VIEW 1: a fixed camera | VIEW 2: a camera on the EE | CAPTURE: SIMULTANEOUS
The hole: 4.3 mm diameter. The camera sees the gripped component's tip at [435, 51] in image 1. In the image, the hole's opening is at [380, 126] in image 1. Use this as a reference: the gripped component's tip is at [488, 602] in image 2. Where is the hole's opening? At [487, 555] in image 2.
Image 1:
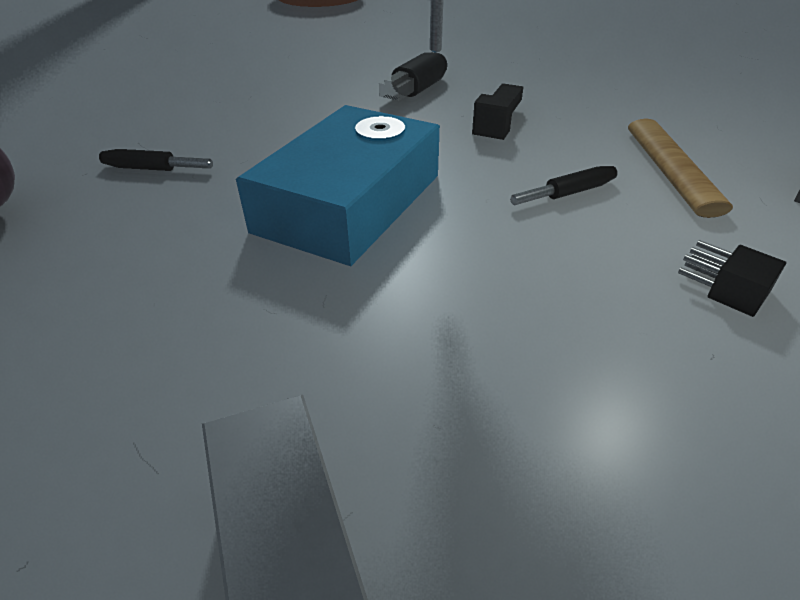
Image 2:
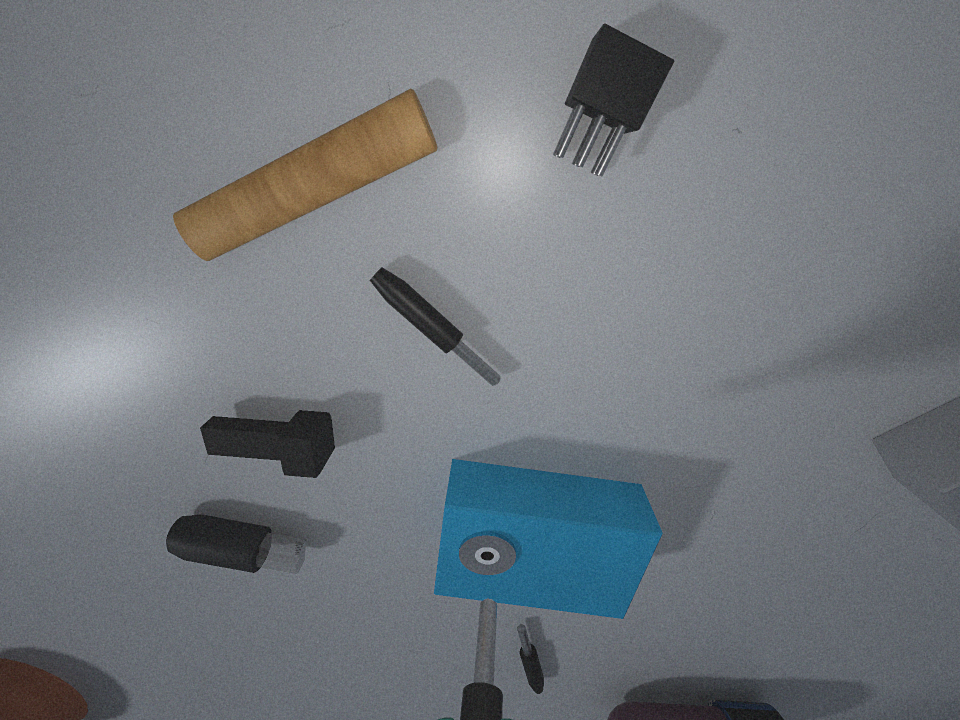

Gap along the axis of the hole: 29.2 mm
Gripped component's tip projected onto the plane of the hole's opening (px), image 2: [491, 506]
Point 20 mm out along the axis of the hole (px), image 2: [485, 619]
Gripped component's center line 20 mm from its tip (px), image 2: [482, 705]
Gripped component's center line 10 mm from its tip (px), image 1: [436, 17]
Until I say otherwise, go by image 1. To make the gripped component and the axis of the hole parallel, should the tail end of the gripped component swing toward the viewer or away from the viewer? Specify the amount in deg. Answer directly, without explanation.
Toward, 2°
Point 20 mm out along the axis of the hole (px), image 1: [377, 71]
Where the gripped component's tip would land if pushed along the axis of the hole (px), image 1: [433, 136]
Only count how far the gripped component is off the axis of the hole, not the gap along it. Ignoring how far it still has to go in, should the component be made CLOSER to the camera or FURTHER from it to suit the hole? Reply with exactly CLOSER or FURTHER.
FURTHER
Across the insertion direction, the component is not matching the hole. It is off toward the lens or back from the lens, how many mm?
Toward the lens, 8.2 mm.
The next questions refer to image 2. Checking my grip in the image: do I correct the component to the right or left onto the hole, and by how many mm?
Left, 0.8 mm
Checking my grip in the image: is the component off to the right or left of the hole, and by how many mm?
Right, 0.8 mm
